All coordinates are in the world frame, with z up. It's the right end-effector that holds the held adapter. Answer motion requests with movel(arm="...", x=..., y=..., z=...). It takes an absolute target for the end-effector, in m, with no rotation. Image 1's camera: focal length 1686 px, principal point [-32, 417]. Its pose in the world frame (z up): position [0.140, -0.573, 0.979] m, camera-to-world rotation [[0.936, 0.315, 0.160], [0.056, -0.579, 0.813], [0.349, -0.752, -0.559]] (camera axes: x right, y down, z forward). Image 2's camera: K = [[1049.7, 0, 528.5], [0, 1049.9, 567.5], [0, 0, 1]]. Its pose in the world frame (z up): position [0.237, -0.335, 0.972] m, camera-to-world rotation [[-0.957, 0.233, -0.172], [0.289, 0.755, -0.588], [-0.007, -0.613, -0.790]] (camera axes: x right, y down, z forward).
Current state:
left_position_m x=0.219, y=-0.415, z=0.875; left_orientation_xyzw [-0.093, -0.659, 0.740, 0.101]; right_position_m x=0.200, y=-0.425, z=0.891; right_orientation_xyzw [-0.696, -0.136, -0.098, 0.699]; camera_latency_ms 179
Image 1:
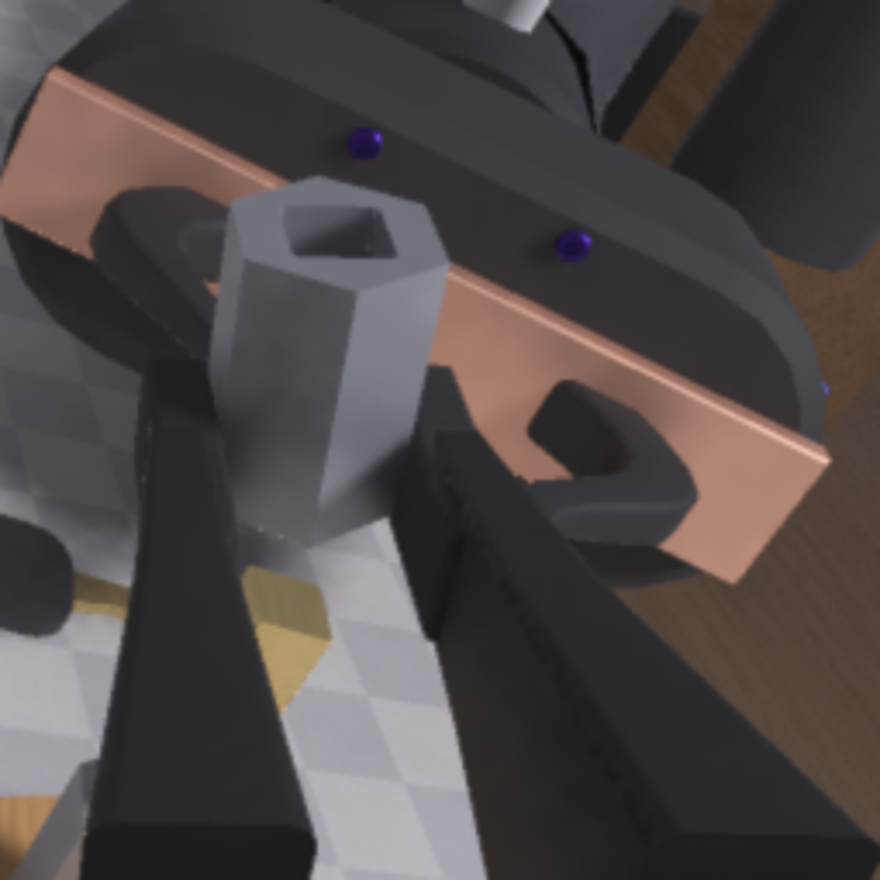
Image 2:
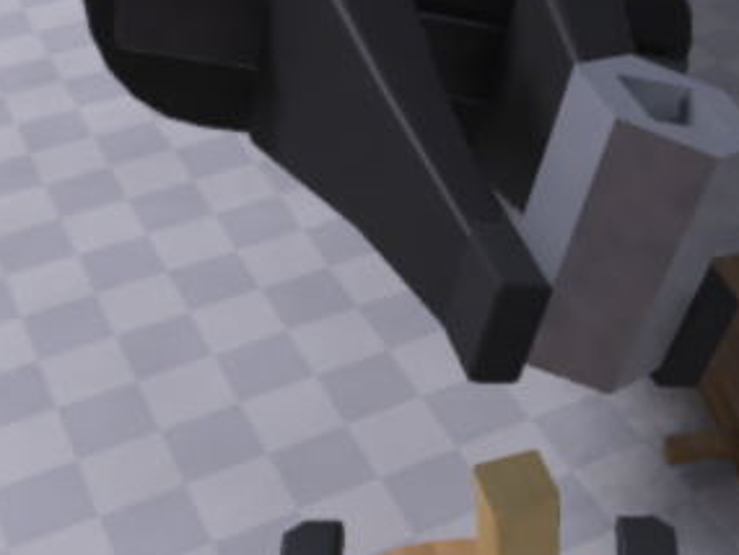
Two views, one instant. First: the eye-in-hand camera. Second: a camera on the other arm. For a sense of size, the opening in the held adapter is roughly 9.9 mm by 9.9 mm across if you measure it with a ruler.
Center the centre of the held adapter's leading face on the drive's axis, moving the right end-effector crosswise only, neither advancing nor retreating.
movel(arm="right", x=0.209, y=-0.421, z=0.891)
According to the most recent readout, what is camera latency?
179 ms
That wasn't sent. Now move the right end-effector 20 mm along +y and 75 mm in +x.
movel(arm="right", x=0.275, y=-0.405, z=0.891)
